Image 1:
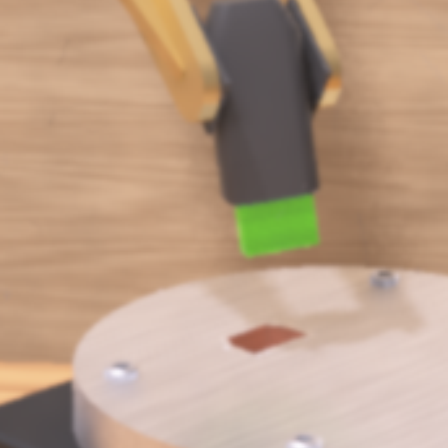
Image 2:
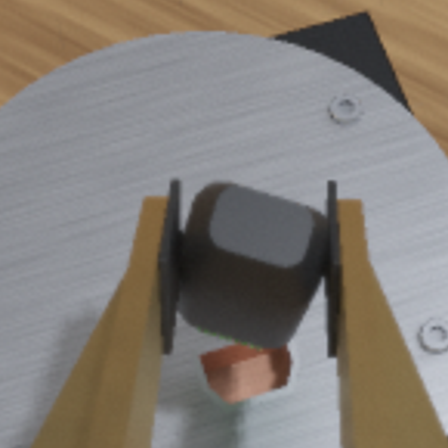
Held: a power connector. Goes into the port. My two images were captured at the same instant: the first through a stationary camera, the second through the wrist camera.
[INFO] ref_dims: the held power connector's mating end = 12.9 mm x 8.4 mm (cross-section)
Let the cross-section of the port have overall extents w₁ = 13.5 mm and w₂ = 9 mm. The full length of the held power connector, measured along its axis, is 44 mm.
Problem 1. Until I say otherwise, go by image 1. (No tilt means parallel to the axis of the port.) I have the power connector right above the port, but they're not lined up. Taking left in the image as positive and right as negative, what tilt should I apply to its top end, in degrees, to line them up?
-8°
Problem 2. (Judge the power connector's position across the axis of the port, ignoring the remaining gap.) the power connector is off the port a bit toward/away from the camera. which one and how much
toward, 1.3 mm
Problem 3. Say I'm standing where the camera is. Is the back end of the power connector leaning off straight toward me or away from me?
Away
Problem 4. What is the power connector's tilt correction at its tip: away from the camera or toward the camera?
The tip needs 5° away from the camera.
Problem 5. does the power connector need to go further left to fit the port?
yes
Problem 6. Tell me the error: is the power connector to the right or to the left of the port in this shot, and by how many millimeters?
To the right, 2.3 millimeters
